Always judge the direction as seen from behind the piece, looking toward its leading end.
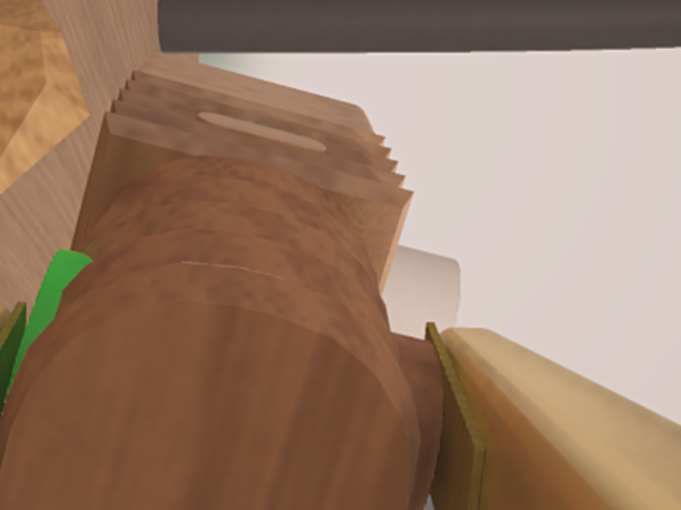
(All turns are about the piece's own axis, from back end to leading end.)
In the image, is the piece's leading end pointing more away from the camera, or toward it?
away
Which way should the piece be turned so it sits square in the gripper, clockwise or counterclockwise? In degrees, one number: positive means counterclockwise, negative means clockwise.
11
